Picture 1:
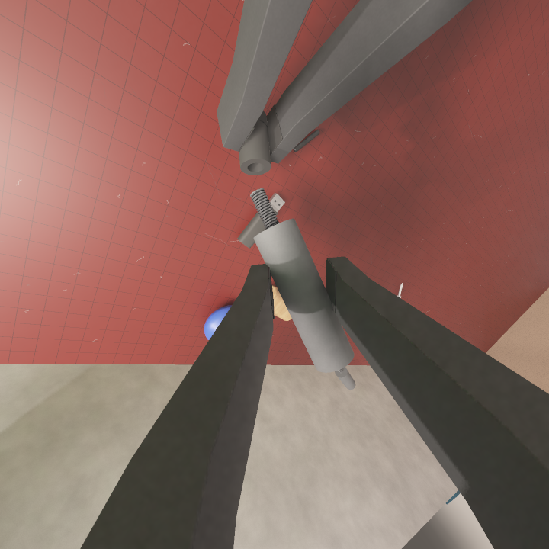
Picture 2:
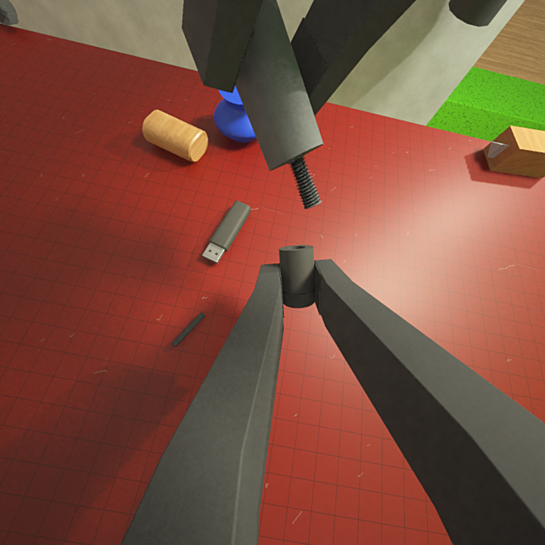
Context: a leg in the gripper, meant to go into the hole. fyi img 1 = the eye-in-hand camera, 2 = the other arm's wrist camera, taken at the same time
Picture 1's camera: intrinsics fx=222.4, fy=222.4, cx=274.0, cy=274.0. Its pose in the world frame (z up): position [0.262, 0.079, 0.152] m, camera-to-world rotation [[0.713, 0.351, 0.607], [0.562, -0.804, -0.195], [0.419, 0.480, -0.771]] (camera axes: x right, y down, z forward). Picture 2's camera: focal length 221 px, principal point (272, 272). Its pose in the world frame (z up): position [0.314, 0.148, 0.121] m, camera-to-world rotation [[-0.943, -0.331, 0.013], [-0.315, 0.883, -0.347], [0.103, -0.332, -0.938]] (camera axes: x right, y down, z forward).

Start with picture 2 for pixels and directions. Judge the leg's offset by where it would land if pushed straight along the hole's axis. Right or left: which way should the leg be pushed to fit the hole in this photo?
It should be pushed to the left.
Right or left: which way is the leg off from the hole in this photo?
It's off to the right.
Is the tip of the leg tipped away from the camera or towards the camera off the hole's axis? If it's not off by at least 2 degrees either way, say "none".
away
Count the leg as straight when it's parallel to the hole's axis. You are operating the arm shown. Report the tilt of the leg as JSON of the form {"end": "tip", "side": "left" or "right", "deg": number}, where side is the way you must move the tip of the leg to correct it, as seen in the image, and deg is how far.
{"end": "tip", "side": "left", "deg": 19}
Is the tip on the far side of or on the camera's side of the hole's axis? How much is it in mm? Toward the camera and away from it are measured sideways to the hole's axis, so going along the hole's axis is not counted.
8.4 mm to the camera's side
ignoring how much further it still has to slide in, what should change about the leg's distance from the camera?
make it farther
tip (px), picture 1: (256, 192)
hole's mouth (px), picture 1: (255, 167)
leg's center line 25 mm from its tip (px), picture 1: (278, 238)
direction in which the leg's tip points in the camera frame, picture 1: [-0.42, -0.90, -0.07]
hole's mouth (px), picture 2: (296, 247)
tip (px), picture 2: (312, 205)
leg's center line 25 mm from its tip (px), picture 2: (290, 143)
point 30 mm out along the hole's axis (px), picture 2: (292, 181)
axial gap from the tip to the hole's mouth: 18.8 mm
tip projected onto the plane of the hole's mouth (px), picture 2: (314, 249)
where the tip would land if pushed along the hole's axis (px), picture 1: (253, 155)
